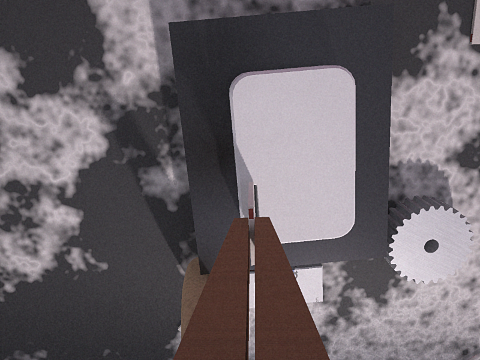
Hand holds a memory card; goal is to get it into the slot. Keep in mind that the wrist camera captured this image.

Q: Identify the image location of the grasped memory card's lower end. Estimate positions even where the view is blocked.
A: (252, 207)

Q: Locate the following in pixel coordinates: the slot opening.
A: (255, 210)

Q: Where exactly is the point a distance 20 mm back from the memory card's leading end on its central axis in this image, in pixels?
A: (252, 224)

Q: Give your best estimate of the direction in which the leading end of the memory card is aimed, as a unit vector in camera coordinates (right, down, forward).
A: [0.04, -0.27, 0.96]

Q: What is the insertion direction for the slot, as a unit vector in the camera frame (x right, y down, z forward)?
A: [-0.04, -0.28, 0.96]

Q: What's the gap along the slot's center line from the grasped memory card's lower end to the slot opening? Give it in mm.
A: 0.5 mm

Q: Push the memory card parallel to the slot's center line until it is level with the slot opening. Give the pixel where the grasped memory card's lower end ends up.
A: (252, 207)

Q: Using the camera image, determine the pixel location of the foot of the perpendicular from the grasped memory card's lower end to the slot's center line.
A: (255, 211)

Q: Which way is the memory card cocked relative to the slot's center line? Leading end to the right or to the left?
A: right

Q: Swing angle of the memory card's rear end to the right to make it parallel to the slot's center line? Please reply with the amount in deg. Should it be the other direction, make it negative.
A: 4

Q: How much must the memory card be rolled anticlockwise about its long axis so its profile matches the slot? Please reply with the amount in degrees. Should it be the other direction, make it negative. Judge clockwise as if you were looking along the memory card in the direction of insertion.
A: 2

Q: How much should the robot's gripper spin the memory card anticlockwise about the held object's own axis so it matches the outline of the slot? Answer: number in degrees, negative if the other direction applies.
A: 2

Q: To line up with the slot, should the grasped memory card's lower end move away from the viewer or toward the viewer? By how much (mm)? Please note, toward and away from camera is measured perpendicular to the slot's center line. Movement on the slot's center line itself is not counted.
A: 2.1 mm away

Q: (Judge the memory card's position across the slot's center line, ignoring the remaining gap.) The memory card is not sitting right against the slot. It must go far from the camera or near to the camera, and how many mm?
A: Far from the camera, by 2.1 mm.
